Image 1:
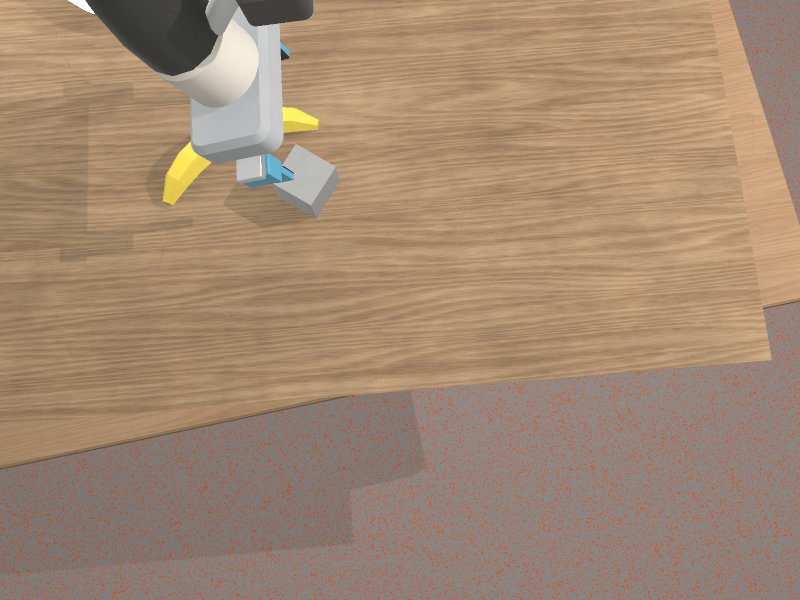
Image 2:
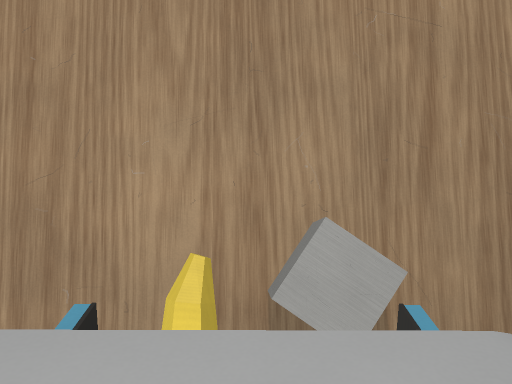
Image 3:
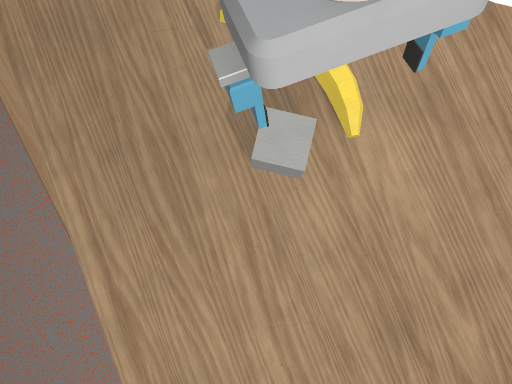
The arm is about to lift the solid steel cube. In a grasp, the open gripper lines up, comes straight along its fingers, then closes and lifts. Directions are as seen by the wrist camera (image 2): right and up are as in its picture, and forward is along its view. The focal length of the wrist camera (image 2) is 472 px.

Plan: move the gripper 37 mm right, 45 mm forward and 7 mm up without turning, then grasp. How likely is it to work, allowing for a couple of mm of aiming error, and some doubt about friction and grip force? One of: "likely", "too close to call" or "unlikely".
likely

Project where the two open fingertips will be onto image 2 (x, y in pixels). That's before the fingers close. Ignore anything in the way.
[230, 273] and [456, 274]
